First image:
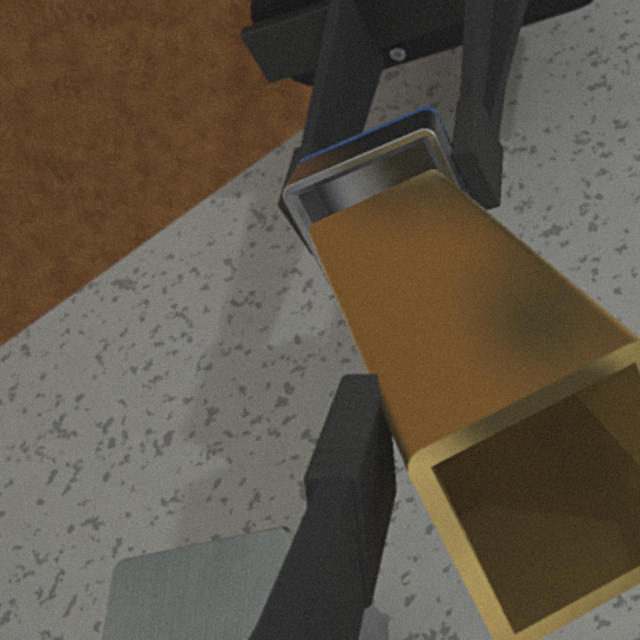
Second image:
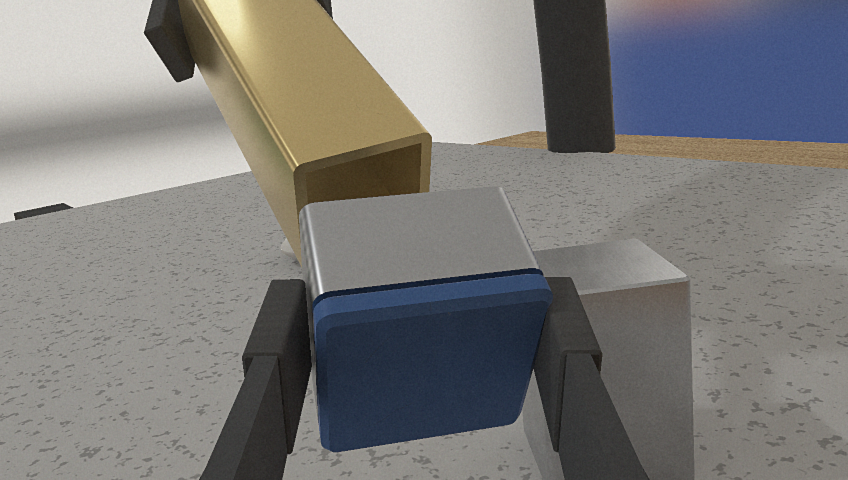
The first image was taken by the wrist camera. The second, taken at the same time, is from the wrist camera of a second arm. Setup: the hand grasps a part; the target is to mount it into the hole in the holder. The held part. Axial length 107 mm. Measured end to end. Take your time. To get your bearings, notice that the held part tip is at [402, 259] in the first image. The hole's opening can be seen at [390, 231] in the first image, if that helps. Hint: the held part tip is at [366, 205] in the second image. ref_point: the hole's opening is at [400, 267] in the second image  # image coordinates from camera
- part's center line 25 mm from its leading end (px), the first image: [426, 294]
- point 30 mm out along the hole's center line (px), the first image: [382, 278]
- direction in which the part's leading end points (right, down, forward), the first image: [-0.31, -0.31, 0.90]
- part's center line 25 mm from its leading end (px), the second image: [324, 142]
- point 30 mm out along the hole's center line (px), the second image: [373, 171]
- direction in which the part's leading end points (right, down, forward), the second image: [0.44, 0.61, -0.65]
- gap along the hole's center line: 20.1 mm
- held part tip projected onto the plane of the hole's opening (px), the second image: [383, 273]
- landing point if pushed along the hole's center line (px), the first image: [405, 229]

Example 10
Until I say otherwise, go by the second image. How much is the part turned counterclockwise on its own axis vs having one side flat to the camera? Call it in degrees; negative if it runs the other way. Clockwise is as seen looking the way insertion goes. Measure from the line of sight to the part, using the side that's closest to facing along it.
+24

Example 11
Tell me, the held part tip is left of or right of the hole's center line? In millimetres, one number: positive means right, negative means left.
-3.5

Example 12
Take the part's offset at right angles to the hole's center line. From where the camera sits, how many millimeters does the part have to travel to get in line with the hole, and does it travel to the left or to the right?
3.5 mm, to the right

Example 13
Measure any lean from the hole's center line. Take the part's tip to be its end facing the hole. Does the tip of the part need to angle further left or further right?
Further left

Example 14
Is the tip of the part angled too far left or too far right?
Too far right

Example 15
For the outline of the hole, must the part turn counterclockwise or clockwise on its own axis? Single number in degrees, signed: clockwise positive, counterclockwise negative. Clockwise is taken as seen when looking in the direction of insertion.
-2

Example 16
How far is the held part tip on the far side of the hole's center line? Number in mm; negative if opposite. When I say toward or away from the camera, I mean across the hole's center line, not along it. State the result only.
+0.3

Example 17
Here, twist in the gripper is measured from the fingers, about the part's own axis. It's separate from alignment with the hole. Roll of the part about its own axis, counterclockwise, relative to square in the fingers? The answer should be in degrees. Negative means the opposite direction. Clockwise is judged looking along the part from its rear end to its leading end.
+21

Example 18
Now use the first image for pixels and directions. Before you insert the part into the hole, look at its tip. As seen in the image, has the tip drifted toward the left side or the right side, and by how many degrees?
The left side, 12 degrees

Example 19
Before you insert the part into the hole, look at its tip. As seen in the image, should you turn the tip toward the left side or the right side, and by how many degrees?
The right side, 12 degrees

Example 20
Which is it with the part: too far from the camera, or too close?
Too close to the camera, 0.9 mm.
